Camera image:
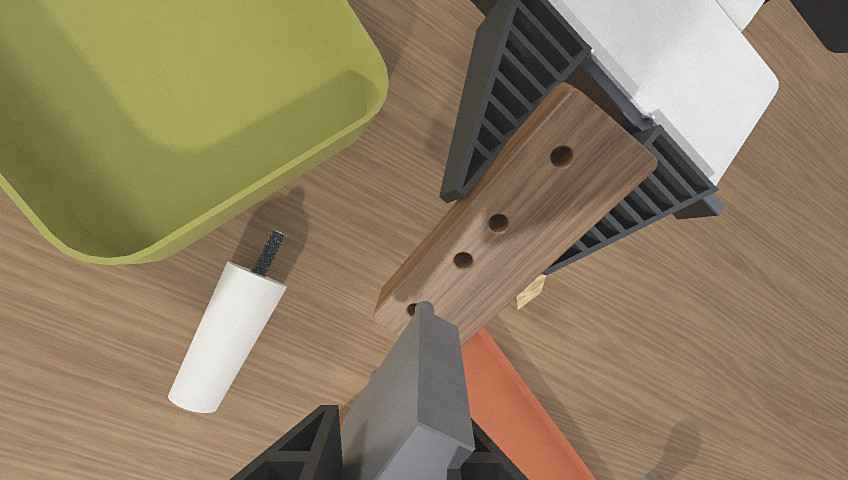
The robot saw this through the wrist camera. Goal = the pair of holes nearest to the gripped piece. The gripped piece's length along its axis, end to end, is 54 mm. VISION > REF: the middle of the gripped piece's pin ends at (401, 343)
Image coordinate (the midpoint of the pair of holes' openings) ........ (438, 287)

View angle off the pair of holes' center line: 34°
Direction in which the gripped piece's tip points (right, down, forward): [0.00, -0.33, 0.94]
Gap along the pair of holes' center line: 24.9 mm
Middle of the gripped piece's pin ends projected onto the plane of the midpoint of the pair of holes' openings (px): (411, 295)
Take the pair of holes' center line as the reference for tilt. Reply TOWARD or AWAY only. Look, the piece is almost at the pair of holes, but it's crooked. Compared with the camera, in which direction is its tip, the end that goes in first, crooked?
AWAY
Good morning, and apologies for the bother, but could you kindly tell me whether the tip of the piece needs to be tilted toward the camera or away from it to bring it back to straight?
Toward
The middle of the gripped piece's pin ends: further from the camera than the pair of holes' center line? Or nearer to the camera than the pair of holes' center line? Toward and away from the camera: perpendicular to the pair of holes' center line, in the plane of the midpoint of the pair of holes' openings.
Further
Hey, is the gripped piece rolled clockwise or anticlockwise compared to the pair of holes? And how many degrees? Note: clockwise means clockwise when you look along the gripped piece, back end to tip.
Anticlockwise, 6°
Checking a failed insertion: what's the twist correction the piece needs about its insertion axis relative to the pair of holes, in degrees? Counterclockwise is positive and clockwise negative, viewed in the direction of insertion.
-6°
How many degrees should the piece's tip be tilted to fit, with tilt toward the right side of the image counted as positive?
4°
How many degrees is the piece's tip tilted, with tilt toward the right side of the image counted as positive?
-4°
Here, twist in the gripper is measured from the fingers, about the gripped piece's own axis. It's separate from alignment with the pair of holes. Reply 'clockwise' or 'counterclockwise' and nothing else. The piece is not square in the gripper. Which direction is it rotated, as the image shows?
clockwise
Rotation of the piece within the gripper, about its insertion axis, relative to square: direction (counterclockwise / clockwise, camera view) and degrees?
clockwise, 31°
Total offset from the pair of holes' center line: 10.3 mm
